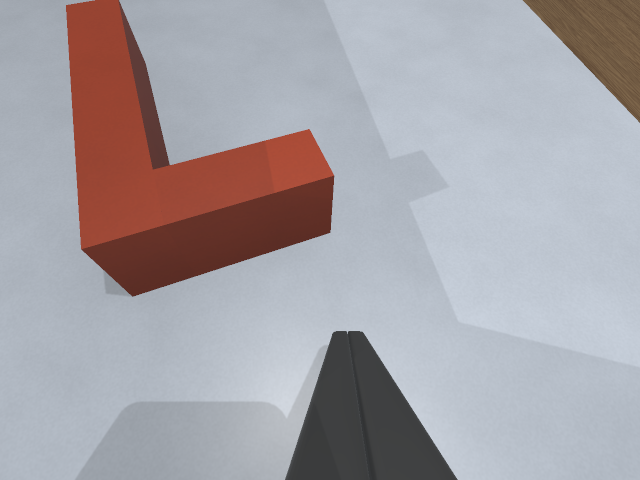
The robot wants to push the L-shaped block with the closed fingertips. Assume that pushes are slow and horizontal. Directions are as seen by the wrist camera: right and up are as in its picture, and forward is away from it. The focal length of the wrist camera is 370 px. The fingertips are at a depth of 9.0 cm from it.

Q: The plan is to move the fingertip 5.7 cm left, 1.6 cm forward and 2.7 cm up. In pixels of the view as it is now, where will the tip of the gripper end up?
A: [145, 232]

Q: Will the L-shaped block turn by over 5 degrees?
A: Yes
